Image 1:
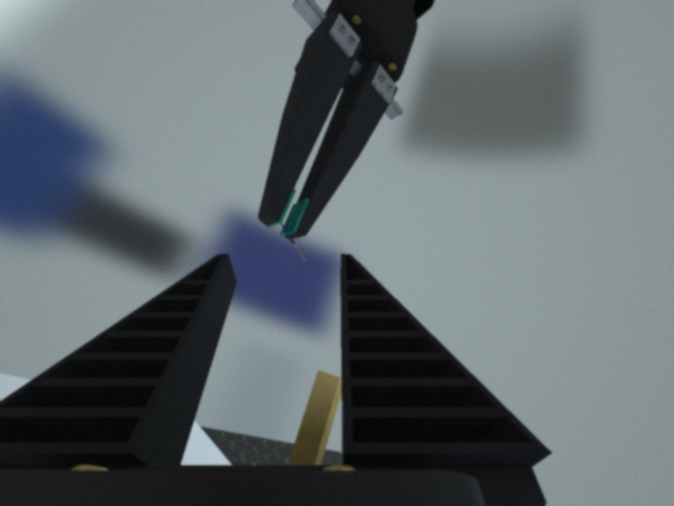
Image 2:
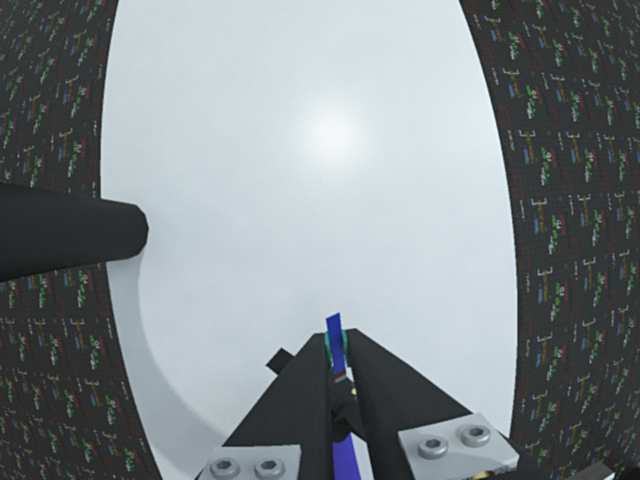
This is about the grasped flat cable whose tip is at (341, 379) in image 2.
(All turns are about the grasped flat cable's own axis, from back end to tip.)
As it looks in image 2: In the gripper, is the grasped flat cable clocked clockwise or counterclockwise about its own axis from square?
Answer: Counterclockwise
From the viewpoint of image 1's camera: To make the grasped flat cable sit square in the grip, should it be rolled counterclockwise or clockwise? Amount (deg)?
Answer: Counterclockwise, 23°
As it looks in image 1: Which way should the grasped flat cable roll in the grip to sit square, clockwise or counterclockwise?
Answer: Counterclockwise
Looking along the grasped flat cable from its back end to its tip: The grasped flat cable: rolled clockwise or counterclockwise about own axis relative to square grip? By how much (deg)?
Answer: Counterclockwise, 23°
